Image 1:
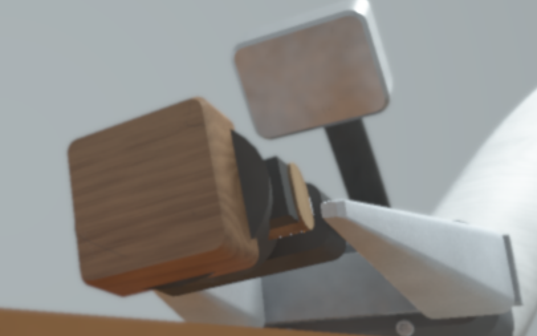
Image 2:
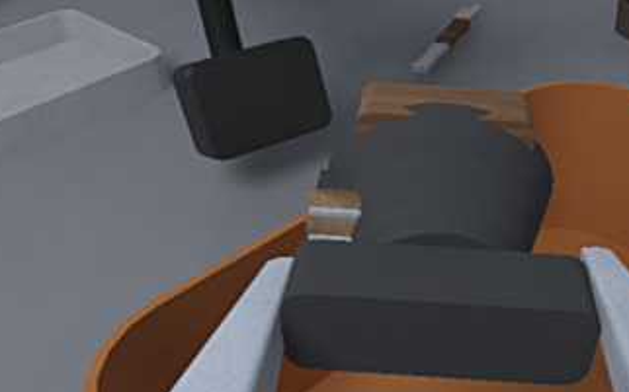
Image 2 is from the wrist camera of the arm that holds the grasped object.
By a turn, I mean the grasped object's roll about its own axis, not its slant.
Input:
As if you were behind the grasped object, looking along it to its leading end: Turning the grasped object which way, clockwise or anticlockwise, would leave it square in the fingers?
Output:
anticlockwise
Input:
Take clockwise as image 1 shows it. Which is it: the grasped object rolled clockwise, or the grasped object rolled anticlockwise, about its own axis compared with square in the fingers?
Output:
anticlockwise
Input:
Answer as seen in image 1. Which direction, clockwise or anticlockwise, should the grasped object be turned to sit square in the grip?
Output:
clockwise
